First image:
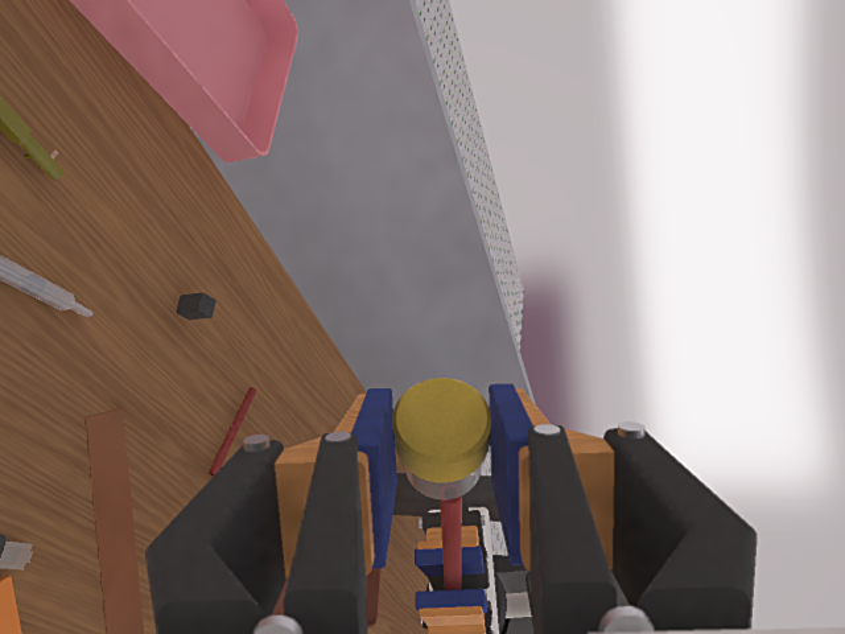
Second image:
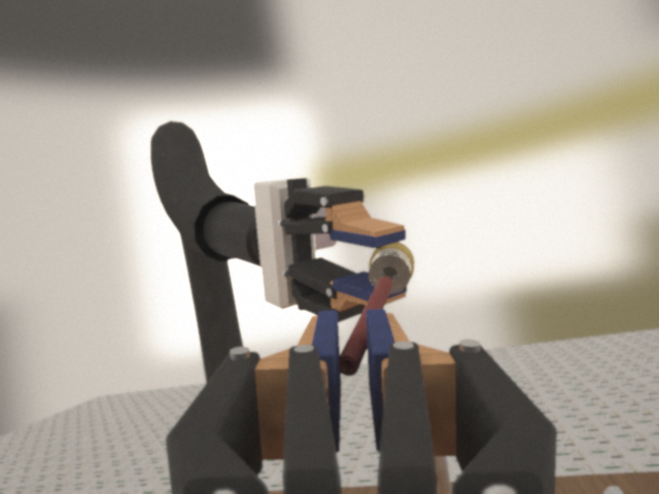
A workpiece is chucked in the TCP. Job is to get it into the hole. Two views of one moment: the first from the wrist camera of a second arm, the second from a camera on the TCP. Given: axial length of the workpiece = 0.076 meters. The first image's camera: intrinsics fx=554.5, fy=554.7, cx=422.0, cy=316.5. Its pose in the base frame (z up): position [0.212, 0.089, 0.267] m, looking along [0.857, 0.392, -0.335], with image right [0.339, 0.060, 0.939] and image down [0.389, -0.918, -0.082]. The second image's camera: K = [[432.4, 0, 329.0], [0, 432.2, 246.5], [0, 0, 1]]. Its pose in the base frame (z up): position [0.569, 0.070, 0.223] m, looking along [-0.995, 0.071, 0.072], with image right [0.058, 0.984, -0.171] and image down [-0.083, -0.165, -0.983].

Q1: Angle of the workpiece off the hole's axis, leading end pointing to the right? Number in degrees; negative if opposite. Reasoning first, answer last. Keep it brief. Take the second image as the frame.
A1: Leading end at (385, 283)
50 mm back along its center line: (364, 328)
If it were straight, that would be at (373, 328)
The difference has a component of 8.5 px to the left
At about 2.97 px/mm, that's 8.5 / 2.97 = 2.9 mm
Its tail end leans asin(2.9 / 50) = 3° that way, so its leading end points to the right
So: 3
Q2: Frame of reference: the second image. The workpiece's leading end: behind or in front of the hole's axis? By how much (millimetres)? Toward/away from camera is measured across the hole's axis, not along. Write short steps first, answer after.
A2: The second image: leading end at (385, 283), hole at (389, 274)
The first image: leading end at (450, 493), hole at (443, 463)
Let g be the gap along the axis, d the offset away from the second image's camera, and s the offset to the right in the second image
s ≈ -0.5 mm
In the second image it looks 4.1 mm out along the axis: 0.3 g + 0.95 d = 4.1
In the first image it looks 8.6 mm out along the axis: 0.45 g + 0.24 d - 0.86 s = 8.6
Solving: g = 19.1 mm, d = -1.7 mm
So: In front, 1.7 mm
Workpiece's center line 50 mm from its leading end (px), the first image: (452, 560)
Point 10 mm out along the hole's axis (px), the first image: (443, 479)
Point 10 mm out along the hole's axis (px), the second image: (387, 280)
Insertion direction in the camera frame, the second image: [0.21, -0.23, 0.95]
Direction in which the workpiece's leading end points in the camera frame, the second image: [0.27, -0.23, 0.94]
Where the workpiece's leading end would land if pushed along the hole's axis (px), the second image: (389, 271)
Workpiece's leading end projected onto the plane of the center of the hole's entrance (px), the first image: (450, 463)
